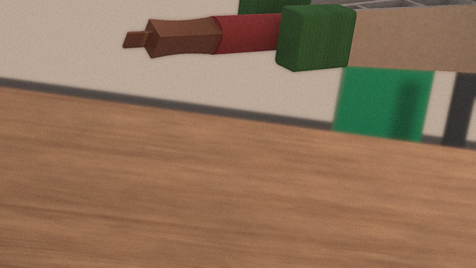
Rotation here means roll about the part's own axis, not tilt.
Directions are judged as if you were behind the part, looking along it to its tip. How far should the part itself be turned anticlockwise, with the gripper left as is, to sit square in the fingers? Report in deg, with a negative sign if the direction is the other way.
-27
